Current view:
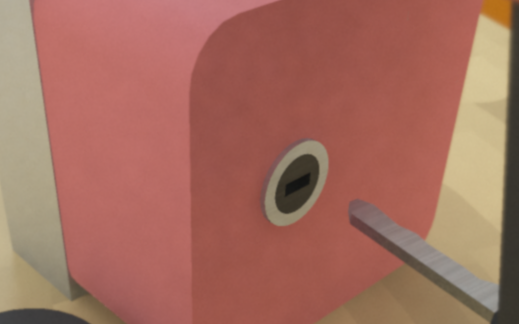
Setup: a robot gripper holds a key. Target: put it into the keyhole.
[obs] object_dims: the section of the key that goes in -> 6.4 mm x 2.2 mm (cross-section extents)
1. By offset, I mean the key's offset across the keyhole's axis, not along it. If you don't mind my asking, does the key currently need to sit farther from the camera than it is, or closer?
farther

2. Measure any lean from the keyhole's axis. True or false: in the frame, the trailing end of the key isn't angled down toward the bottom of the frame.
False

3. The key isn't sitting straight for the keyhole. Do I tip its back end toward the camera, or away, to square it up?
Away

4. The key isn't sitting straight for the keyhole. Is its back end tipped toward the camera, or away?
Toward

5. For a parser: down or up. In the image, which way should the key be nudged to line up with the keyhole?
down

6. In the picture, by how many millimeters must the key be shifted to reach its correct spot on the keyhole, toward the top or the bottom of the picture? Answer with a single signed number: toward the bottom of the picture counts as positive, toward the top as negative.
+1 mm
